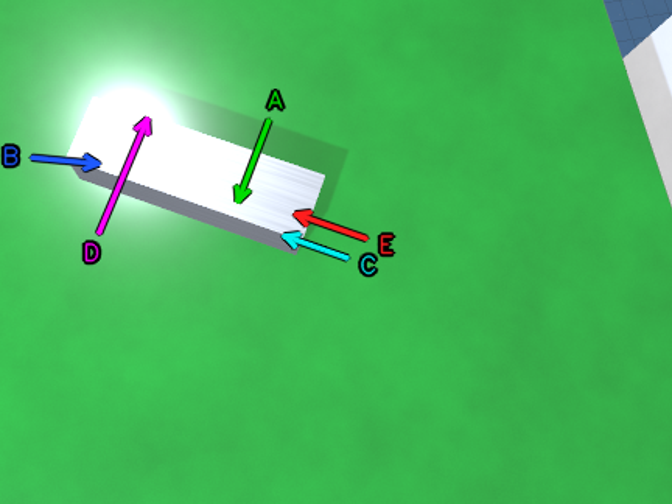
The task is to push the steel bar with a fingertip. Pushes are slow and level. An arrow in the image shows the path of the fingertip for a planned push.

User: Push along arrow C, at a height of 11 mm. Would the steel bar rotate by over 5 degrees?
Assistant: No.
